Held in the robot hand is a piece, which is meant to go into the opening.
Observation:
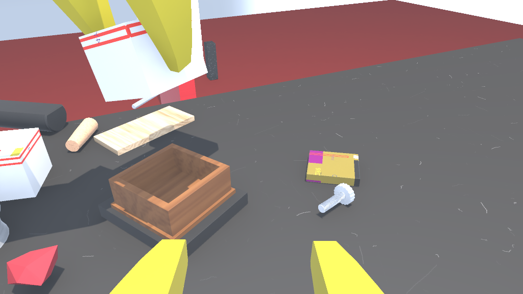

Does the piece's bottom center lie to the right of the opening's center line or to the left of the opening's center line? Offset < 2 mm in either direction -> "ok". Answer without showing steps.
ok
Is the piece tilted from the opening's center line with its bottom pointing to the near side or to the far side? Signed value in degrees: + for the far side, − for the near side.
-13
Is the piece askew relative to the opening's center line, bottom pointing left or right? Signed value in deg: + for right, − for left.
+10
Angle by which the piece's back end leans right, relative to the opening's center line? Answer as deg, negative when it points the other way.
-10
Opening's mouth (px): (170, 172)
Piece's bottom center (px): (157, 87)
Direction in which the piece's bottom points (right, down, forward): [0.25, 0.90, 0.35]
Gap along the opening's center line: 56.3 mm
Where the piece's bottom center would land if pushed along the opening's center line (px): (171, 170)
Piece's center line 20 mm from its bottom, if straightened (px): (151, 51)
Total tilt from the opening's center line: 16 degrees
